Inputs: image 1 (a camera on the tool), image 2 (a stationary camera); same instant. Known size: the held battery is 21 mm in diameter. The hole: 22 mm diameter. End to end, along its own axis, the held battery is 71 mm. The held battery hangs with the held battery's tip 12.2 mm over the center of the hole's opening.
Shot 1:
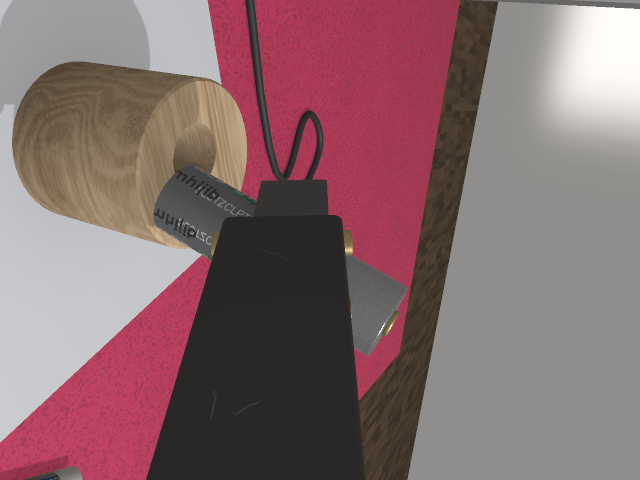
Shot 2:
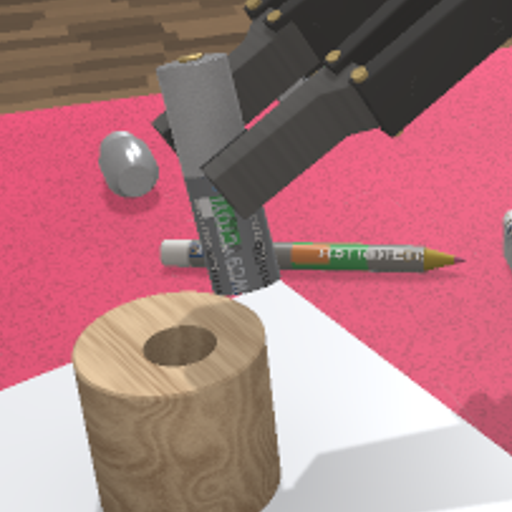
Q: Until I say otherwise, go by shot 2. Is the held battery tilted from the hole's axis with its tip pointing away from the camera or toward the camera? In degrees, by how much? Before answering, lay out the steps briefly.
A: If it were straight, the held battery would be seen about 59° from end-on
It's seen about 76° from end-on
Its tail end leans 76 - 59 = 17° away from the camera, so its tip points toward the camera
So: 17 degrees toward

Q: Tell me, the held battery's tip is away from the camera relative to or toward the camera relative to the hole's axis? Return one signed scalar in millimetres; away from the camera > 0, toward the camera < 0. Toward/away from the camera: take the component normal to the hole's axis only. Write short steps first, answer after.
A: Shot 2: tip at (247, 285), hole at (179, 345)
Shot 1: tip at (177, 196), hole at (195, 156)
Let g be the gap along the axis, d the offset away from shot 2's camera, and s the offset to the right in shot 2
s ≈ 22.3 mm
In shot 2 it looks 15.0 mm out along the axis: 0.83 g + 0.55 d - 0.02 s = 15.0
In shot 1 it looks 12.5 mm across the axis (down is positive): 0.99 d + 0.14 s = 12.5
Solving: g = 12.3 mm, d = 9.5 mm
So: 9.5

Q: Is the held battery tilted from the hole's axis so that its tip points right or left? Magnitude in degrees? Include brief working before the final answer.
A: Tip at (247, 285)
50 mm back along its center line: (207, 126)
If it were straight, that would be at (229, 138)
The difference has a component of 19.7 px left
At about 3.48 px/mm, that's 19.7 / 3.48 = 5.7 mm
Its tail end leans asin(5.7 / 50) = 7° that way, so its tip points right
So: 7 degrees right
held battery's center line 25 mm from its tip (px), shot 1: (248, 238)
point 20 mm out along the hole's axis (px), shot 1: (246, 166)
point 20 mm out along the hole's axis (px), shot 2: (171, 289)
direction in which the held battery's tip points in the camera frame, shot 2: [0.19, 0.95, 0.26]
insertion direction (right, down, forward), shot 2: [0.01, 0.86, 0.51]
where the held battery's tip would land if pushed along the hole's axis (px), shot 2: (251, 318)
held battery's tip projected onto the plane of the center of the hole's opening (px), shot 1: (145, 189)
